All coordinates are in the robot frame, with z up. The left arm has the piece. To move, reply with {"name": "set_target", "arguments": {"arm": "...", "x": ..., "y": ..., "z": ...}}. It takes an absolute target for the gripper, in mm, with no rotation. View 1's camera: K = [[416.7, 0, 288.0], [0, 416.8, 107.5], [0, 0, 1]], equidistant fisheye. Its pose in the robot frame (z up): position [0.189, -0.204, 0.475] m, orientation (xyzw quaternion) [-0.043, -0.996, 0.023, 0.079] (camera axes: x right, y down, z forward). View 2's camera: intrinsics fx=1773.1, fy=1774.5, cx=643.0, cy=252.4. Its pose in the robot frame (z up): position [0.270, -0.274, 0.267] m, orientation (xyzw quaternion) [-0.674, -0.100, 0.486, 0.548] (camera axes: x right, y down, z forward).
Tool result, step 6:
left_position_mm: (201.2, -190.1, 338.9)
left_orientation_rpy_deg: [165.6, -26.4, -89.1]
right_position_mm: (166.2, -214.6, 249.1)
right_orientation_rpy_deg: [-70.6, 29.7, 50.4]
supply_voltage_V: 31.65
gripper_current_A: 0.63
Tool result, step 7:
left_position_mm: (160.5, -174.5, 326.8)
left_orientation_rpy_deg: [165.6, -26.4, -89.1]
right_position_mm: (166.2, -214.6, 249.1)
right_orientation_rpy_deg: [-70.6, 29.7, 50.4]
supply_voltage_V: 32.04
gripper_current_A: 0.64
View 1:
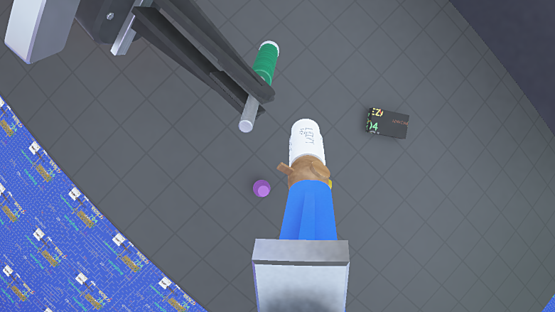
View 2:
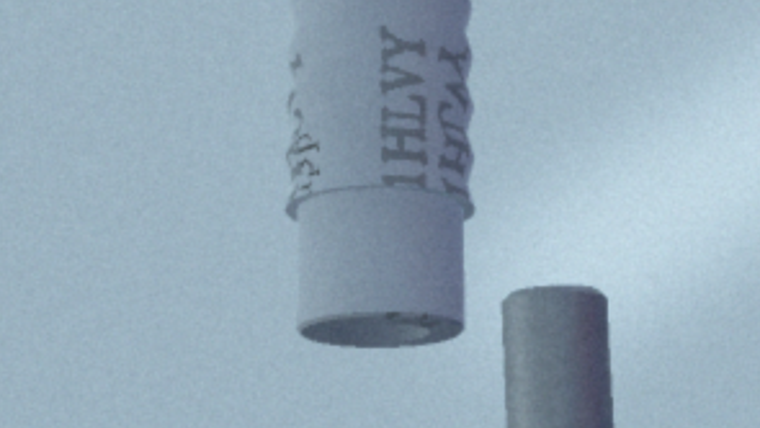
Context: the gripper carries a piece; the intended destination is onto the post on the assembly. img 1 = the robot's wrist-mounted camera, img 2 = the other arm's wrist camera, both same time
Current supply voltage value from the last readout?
32.04 V

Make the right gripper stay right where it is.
{"name": "set_target", "arguments": {"arm": "right", "x": 166.2, "y": -214.6, "z": 249.1}}

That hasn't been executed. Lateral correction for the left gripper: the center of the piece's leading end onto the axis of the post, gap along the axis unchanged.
{"name": "set_target", "arguments": {"arm": "left", "x": 188.3, "y": -178.1, "z": 321.4}}

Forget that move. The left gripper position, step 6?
(201.2, -190.1, 338.9)
